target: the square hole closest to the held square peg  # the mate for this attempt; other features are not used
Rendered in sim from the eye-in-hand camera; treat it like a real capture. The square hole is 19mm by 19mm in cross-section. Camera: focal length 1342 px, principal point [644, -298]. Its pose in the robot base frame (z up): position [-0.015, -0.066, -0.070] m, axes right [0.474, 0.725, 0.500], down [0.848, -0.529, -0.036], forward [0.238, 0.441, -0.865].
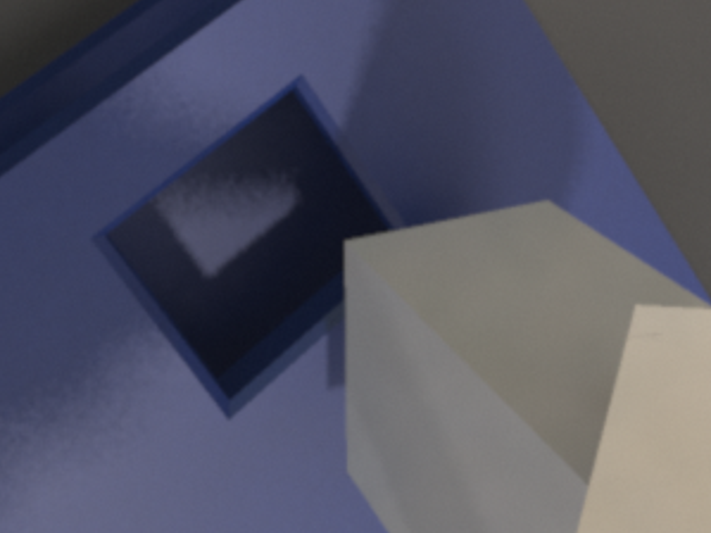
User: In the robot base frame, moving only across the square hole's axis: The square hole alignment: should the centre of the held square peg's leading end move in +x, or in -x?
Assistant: -x
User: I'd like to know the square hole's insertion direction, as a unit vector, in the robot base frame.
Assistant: [0.00, 0.00, -1.00]
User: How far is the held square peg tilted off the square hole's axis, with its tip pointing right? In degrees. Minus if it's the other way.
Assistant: 0.0
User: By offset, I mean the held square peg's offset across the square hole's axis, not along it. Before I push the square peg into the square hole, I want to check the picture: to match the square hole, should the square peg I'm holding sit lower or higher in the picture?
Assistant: higher
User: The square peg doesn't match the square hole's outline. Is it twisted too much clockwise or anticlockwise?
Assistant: clockwise
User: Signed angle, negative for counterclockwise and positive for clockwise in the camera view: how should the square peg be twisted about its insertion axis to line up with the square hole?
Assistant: -32.2°
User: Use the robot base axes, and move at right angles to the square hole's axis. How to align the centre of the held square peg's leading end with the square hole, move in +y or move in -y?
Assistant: -y
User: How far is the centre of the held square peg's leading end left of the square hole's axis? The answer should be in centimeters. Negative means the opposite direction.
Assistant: -1.4
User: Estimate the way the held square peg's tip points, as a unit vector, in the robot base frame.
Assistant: [0.00, 0.00, -1.00]
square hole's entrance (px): [266, 243]
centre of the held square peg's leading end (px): [451, 329]
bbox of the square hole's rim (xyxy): [105, 87, 409, 405]
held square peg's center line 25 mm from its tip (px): [585, 459]
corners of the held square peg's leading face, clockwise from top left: [345, 241], [547, 200], [550, 411], [346, 470]
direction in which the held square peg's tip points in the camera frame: [-0.50, 0.04, 0.86]
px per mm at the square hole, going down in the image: 11.6
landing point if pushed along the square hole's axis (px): [415, 293]
